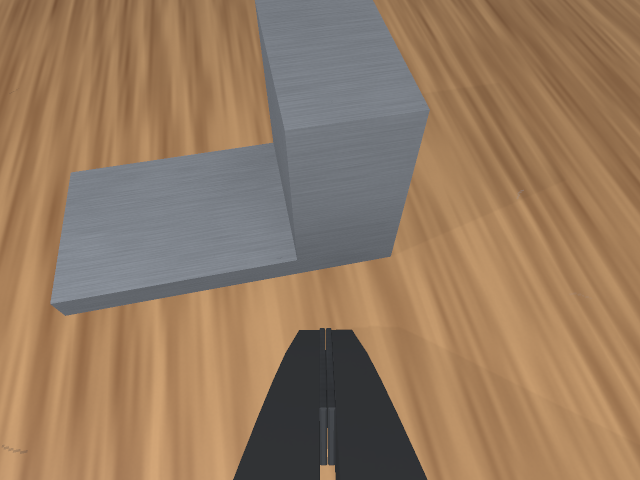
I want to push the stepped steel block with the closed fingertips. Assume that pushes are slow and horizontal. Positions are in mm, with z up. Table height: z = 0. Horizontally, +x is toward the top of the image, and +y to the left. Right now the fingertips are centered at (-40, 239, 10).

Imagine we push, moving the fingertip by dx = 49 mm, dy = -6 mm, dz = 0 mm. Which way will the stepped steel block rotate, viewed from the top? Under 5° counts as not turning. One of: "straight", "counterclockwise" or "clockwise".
counterclockwise

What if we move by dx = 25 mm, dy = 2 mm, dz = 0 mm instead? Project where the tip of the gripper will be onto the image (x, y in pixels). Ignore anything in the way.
(319, 277)

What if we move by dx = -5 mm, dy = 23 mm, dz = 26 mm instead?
(231, 338)
